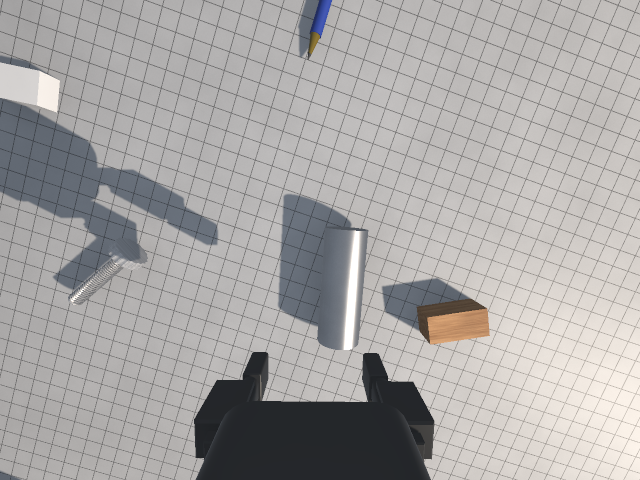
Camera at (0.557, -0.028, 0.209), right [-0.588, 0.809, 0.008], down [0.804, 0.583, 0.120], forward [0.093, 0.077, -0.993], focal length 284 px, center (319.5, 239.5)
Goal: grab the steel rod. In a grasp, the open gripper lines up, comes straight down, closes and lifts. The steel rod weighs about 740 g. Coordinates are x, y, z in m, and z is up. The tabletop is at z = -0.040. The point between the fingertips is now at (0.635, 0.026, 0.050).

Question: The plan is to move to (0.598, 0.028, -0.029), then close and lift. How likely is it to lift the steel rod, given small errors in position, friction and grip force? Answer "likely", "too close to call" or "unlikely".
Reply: likely

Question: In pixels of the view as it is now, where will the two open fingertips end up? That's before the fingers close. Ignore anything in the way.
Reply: (310, 282) and (375, 283)

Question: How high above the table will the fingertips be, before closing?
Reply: 0.011 m
